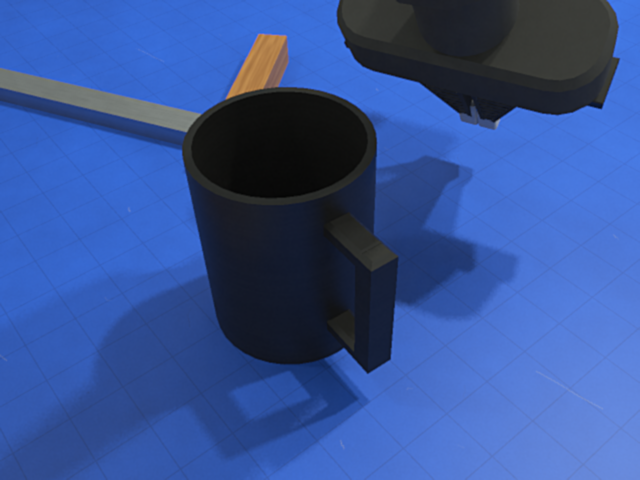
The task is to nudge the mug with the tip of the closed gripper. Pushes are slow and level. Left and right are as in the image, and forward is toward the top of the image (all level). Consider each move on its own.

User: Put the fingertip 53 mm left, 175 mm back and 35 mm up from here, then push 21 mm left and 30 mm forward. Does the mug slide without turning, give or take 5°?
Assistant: Yes.

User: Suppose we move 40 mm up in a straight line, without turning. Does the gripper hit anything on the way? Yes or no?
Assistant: No
